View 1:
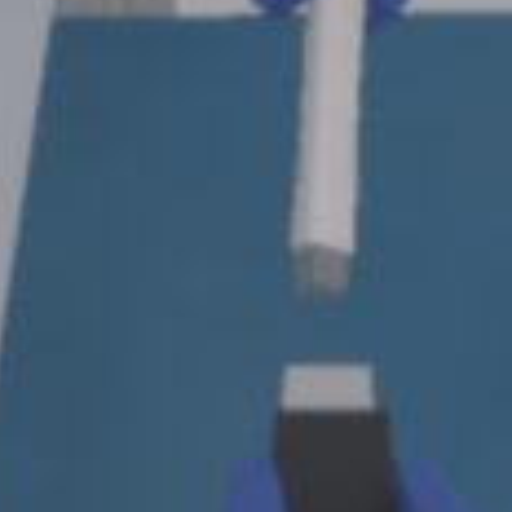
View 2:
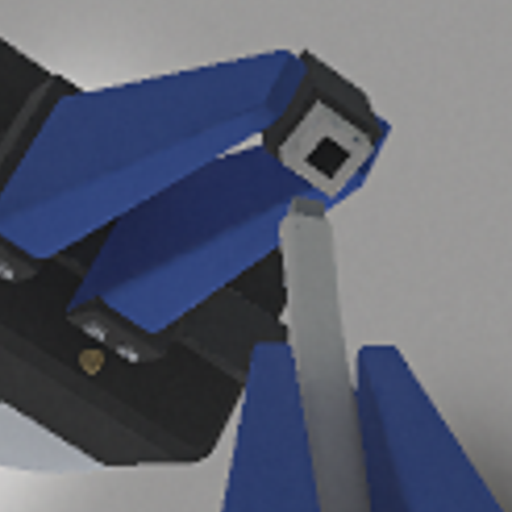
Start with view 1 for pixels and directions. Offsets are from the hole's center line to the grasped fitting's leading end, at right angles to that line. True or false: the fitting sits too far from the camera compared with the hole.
False
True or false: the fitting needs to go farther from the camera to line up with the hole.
True
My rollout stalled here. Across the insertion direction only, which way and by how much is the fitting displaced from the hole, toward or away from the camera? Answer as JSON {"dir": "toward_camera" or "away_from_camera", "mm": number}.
{"dir": "toward_camera", "mm": 5.8}
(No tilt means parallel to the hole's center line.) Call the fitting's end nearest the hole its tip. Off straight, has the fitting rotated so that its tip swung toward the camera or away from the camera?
Away from the camera
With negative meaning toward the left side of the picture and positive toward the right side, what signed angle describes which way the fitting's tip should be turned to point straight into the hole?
+6°
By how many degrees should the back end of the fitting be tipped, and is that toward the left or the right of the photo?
6°, toward the left.
